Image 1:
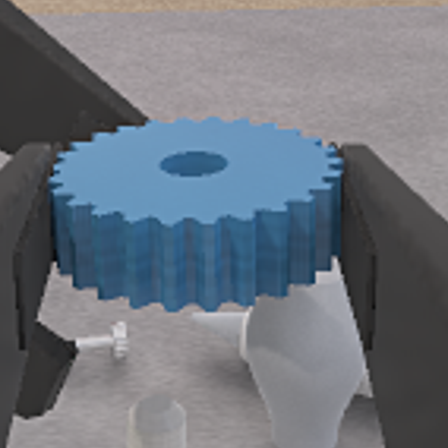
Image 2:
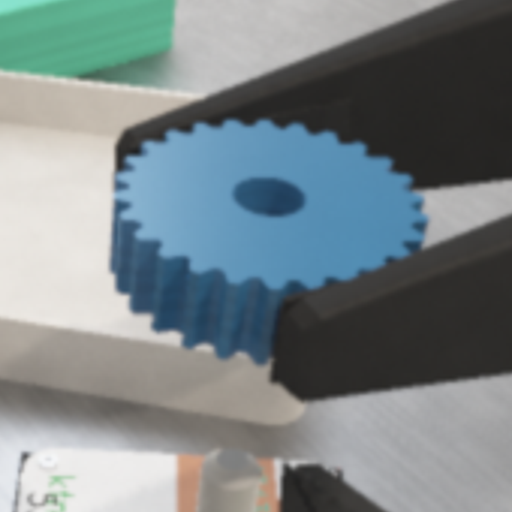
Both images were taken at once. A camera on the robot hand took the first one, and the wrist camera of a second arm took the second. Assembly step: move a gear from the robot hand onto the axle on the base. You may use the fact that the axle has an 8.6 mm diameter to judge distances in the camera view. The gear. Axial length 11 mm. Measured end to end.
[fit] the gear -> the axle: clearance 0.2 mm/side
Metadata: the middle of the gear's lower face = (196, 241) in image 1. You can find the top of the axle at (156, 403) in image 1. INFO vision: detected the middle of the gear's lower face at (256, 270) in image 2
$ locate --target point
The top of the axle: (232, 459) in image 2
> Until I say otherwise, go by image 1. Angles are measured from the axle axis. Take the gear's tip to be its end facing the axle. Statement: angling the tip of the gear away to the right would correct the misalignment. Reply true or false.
false
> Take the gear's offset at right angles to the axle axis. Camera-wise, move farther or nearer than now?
Farther
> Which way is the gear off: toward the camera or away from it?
Toward the camera, 3.8 mm.
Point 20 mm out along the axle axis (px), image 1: (155, 279)
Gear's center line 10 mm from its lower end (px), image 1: (194, 172)
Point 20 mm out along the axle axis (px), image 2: (248, 347)
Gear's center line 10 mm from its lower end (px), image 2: (267, 204)
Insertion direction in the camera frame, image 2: [0.00, 0.75, 0.66]
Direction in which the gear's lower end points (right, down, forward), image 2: [-0.02, 0.73, 0.69]
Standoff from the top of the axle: 27.4 mm
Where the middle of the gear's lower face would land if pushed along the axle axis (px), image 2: (234, 427)
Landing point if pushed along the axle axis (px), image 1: (196, 418)
